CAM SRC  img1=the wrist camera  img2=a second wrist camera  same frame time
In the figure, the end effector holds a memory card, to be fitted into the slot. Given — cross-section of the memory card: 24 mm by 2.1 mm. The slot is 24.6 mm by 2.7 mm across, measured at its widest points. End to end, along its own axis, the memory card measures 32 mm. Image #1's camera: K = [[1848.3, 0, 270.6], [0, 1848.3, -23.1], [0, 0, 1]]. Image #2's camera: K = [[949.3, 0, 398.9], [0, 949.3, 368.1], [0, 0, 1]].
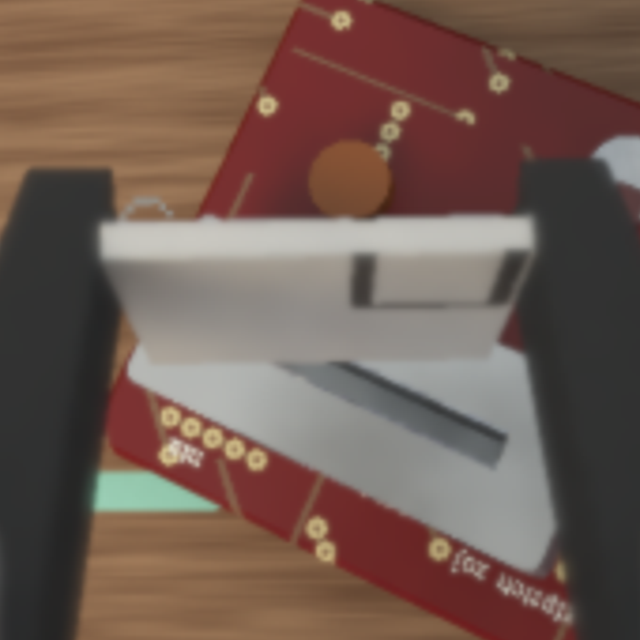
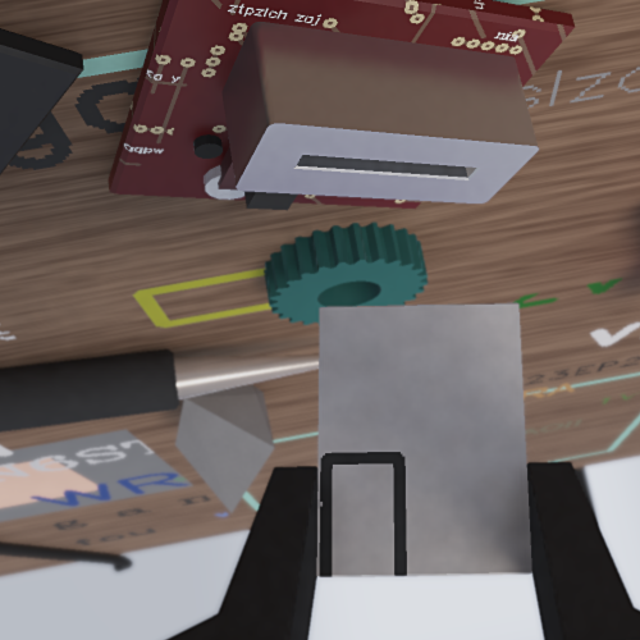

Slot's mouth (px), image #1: x=360, y=385
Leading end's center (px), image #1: x=319, y=348
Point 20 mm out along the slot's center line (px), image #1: x=316, y=346
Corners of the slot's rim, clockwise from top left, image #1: x=234, y=308, x=506, y=434, x=493, y=466, x=220, y=338
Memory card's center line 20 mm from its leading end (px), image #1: x=317, y=285
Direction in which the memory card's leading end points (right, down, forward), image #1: [0.03, 0.38, 0.93]
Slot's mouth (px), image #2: x=390, y=168
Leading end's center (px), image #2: x=419, y=307
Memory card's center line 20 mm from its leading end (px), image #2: x=422, y=470
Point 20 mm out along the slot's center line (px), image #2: x=420, y=312
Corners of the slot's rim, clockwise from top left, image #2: x=303, y=155, x=478, y=168, x=468, y=179, x=296, y=167
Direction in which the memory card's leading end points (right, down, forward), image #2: [-0.01, -0.96, 0.27]
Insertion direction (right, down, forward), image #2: [-0.18, -0.94, 0.30]
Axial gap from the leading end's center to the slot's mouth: 19.3 mm
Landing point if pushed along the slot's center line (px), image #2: x=390, y=168
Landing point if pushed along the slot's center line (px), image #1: x=360, y=385
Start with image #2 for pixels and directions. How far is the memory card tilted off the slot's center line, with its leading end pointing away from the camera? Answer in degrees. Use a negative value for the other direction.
-1
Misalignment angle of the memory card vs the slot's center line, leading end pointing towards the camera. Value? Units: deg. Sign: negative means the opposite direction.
1
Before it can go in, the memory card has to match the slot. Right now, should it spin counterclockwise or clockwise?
clockwise
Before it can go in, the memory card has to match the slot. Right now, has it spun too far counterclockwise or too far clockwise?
counterclockwise
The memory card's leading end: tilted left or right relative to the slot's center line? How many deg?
10 degrees right
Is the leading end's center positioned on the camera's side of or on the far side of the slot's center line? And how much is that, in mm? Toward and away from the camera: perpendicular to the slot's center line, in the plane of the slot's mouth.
0.0 mm
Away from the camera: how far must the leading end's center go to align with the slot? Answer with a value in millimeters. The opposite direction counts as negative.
0.0
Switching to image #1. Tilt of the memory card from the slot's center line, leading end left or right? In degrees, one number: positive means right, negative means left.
-10
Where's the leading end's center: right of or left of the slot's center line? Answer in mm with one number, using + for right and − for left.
0.1
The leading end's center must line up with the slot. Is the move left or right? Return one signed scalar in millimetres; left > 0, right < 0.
0.1
